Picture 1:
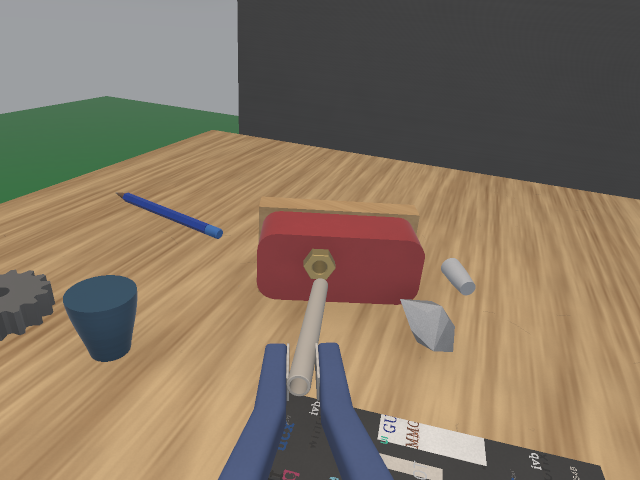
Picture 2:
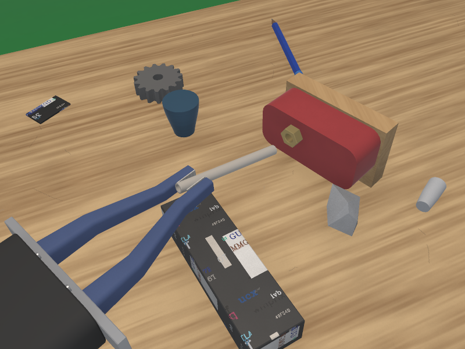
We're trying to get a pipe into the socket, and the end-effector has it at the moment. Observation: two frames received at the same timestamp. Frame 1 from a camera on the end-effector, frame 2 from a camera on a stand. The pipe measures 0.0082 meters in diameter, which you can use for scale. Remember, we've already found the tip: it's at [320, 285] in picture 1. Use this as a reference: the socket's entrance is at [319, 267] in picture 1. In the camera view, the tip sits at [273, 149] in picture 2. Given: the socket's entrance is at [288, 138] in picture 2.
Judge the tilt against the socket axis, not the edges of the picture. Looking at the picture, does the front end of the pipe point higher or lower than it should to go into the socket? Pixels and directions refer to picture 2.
lower

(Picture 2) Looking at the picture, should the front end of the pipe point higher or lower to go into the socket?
higher

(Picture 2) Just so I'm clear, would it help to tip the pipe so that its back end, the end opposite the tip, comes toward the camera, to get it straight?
No

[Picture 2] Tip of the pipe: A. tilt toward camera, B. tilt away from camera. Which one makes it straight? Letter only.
A
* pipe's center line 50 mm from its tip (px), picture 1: [311, 328]
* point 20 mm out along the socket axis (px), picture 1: [320, 286]
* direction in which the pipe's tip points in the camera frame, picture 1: [0.08, -0.26, 0.96]
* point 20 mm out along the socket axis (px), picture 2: [272, 150]
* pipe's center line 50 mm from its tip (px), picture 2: [225, 169]
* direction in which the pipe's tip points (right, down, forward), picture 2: [0.78, -0.32, 0.54]
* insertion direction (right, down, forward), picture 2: [0.71, -0.52, 0.47]
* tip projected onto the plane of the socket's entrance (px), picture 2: [288, 138]
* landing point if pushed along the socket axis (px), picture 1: [319, 267]
